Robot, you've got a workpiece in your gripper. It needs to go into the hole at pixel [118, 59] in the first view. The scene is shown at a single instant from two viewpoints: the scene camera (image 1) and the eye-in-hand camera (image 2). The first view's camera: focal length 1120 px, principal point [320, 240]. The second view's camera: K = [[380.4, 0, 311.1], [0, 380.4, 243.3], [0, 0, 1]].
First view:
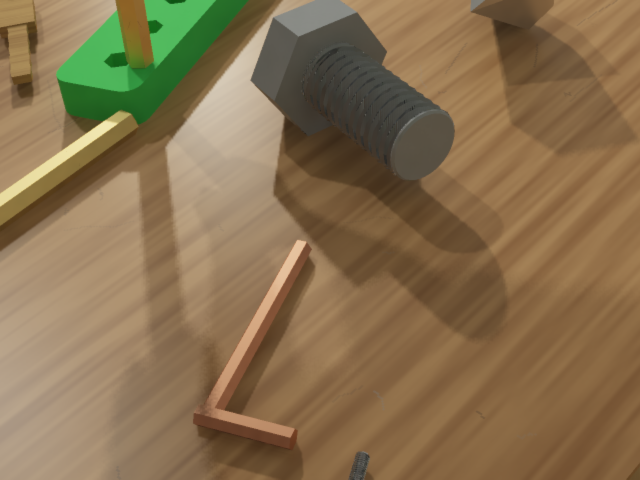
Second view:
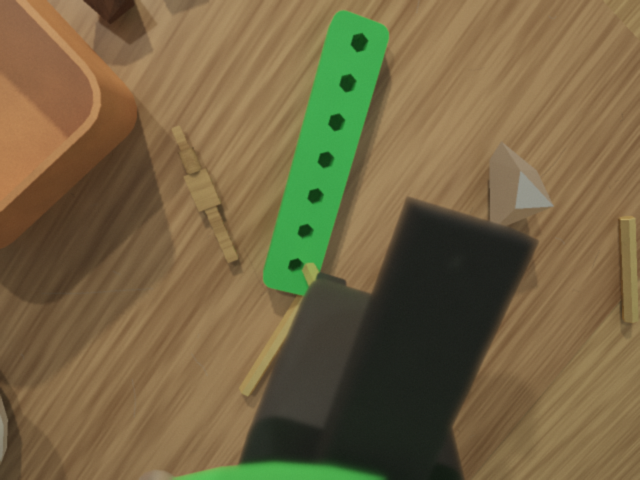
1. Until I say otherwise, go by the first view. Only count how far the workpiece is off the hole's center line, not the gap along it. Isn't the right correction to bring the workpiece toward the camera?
No
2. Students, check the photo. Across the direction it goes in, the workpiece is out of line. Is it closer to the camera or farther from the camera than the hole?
Closer
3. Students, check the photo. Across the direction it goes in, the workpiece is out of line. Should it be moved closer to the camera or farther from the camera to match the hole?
Farther
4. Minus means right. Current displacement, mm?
-5.8 mm
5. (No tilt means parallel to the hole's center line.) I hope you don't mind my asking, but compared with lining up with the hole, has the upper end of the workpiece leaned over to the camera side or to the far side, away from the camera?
Camera side
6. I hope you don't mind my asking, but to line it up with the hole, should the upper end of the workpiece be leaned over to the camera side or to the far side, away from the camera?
Far side
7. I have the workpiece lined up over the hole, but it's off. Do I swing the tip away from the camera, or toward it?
Toward the camera.
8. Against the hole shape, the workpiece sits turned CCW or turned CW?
CW
